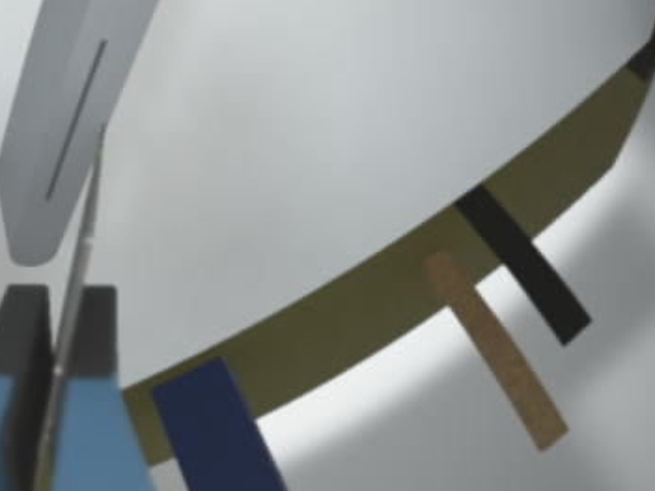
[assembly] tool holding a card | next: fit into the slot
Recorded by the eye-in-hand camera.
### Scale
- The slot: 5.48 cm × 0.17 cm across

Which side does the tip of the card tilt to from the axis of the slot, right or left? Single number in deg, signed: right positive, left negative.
8
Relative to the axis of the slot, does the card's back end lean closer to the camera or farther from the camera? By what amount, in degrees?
Closer, 32°
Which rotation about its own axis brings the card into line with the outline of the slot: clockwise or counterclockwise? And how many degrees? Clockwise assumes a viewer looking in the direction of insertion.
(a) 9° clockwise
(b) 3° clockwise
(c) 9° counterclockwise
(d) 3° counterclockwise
b
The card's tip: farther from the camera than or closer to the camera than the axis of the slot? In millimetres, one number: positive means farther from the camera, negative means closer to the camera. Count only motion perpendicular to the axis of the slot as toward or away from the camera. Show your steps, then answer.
Tip at (83, 214), slot at (72, 128)
Gap along the axis ≈ 11.7 mm
Pushed straight in, it lands at (74, 187)
Its miss has a component of 55.8 px farther from the camera
Scale that way ≈ 2.58 px/mm
Offset = 55.8 / 2.58 = 21.6 mm
Final answer: 21.6
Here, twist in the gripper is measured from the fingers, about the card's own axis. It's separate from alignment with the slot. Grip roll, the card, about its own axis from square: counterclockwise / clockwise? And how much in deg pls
Clockwise, 13°
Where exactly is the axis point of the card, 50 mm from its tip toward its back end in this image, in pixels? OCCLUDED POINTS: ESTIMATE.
(69, 297)
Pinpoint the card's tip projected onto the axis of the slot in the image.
(82, 155)
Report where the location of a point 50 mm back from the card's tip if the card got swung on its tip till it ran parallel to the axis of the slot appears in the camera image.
(138, 368)
